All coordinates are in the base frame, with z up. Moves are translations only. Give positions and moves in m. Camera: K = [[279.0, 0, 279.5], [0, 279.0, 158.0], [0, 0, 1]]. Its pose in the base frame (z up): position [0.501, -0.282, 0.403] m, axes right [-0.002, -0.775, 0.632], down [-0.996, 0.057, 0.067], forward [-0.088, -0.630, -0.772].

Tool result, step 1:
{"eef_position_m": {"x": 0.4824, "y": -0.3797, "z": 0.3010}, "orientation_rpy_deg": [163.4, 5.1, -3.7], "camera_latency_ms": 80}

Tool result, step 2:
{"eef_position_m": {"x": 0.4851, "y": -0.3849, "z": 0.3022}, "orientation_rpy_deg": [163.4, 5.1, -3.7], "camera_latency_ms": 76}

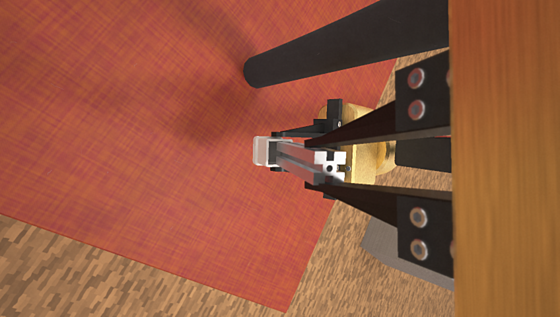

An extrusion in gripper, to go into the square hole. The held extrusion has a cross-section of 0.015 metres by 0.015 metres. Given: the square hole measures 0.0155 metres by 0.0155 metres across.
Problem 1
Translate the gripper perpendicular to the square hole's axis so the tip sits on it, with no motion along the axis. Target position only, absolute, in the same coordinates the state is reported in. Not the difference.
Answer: {"x": 0.4853, "y": -0.3804, "z": 0.3006}

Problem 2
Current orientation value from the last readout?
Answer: [163.4, 5.1, -3.7]
